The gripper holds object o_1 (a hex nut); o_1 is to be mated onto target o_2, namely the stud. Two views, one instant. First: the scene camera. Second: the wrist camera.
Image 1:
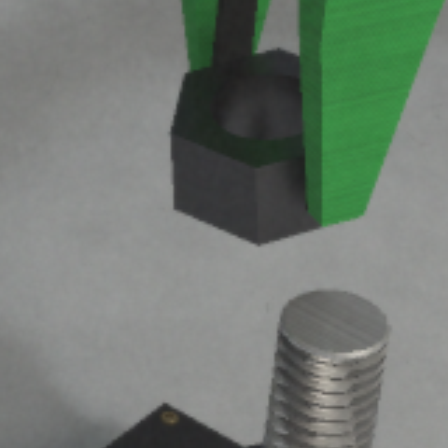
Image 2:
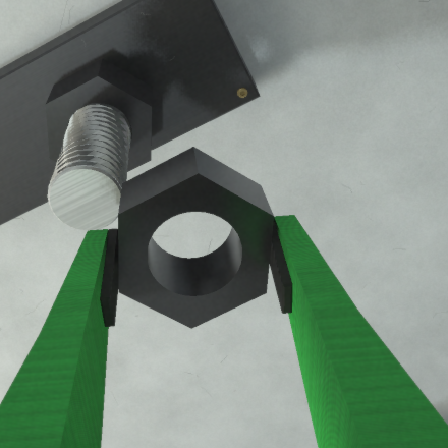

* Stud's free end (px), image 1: (335, 320)
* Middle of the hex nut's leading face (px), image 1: (269, 183)
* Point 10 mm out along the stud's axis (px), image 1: (340, 282)
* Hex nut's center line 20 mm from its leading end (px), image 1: (267, 107)
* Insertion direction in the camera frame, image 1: [-0.05, 0.82, 0.57]
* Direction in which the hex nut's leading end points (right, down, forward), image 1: [0.07, 0.80, 0.60]
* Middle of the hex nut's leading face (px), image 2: (190, 220)
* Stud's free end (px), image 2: (85, 200)
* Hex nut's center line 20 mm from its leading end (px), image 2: (194, 254)
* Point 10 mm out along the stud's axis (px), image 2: (82, 218)
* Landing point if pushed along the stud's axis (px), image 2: (188, 193)
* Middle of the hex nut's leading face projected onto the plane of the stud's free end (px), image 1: (263, 239)
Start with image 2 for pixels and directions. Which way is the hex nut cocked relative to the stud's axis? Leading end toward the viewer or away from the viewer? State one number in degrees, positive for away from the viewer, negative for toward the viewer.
+8
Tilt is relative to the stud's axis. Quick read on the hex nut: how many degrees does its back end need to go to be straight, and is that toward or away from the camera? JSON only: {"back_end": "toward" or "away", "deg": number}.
{"back_end": "away", "deg": 8}
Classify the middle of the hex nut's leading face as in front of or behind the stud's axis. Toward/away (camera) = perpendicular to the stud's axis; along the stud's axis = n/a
In front
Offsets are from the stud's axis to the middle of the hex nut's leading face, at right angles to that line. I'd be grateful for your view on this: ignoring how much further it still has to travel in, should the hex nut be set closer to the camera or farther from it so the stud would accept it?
farther
